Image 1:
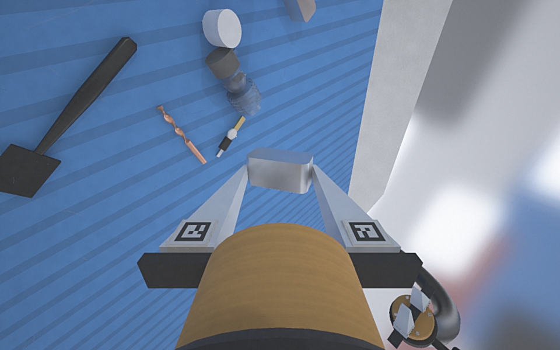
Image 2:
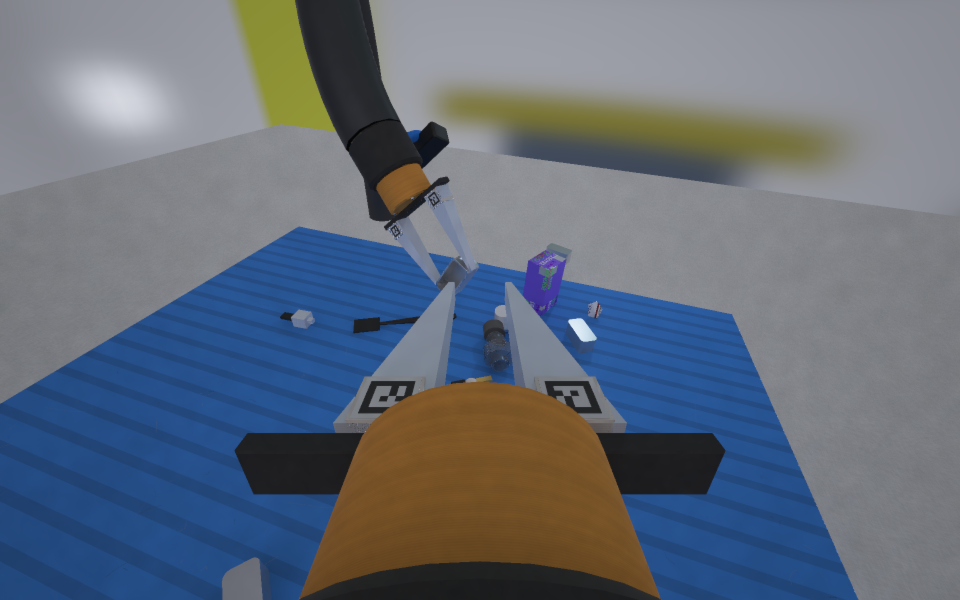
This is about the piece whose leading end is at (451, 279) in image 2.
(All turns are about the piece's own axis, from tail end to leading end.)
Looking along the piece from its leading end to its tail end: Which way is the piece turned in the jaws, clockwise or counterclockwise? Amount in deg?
Counterclockwise, 19 degrees

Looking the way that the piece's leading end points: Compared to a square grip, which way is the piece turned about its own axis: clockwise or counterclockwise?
Clockwise

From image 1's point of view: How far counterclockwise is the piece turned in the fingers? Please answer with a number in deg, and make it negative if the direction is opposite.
-19

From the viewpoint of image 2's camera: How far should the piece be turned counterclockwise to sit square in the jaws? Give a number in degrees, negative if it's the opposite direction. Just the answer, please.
-19
